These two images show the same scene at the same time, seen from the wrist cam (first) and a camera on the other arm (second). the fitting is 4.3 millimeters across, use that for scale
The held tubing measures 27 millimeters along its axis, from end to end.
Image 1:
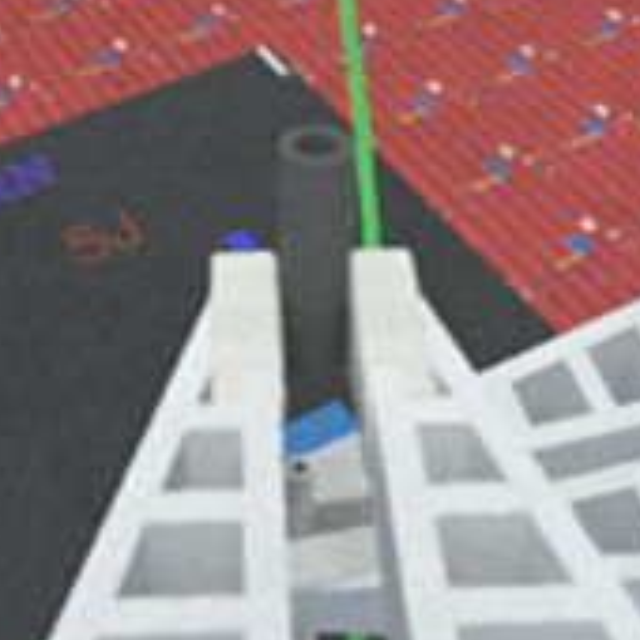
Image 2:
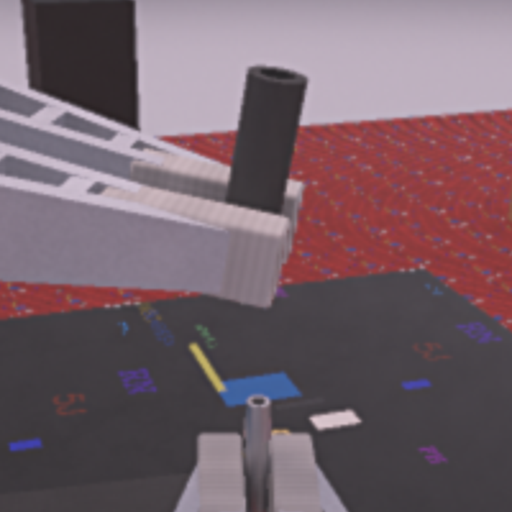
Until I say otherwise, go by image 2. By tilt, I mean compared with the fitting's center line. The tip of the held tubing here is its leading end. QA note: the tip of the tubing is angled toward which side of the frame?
Left
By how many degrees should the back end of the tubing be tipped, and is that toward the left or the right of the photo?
9°, toward the left.
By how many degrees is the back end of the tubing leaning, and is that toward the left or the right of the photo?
9°, toward the right.
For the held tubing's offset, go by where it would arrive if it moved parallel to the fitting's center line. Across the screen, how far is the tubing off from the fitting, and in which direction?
2.8 mm to the left
